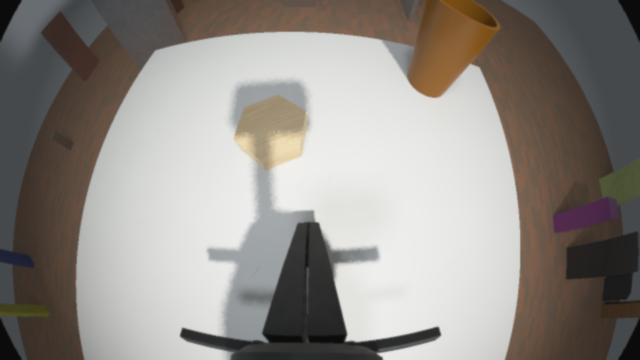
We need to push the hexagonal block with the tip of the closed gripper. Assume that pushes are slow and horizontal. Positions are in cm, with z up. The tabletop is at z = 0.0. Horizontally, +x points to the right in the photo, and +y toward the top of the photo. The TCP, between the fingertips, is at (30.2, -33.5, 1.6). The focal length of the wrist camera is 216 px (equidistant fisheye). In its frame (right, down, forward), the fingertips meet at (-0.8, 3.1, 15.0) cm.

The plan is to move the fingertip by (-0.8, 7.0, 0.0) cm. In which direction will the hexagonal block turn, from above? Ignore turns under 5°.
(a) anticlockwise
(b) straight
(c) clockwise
a

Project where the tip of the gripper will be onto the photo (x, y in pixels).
(299, 136)

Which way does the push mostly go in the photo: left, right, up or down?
up

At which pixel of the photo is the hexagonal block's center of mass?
(271, 130)

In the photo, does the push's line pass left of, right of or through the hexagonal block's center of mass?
Right of it

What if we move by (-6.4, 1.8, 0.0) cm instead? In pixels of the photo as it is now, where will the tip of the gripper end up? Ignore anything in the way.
(226, 197)

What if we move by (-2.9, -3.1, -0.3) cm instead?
(267, 266)

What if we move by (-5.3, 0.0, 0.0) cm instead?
(237, 222)

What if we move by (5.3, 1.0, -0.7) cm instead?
(379, 211)
